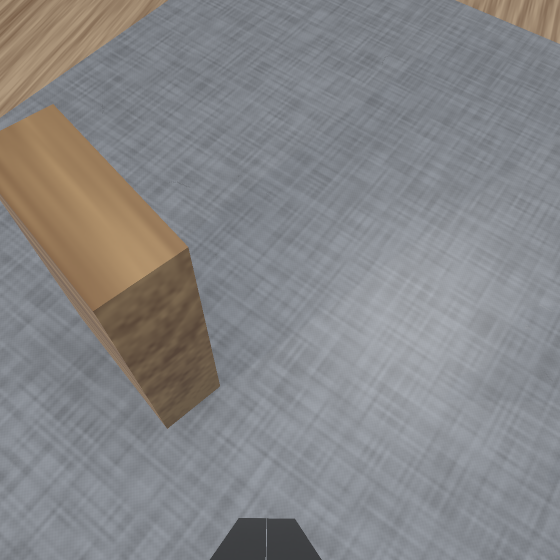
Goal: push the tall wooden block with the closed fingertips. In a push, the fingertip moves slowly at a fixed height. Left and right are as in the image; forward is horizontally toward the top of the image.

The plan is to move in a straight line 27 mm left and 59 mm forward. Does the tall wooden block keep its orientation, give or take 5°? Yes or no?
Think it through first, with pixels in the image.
The push goes from (266, 525) to (180, 316).
In the image, it goes mostly up.
The center of mass is at (119, 292).
The push's line passes right of the center of mass.
Pushing up, right of the center of mass, turns it counterclockwise.
Answer: No

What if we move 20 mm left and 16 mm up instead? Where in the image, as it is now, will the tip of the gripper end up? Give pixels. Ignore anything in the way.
(178, 518)
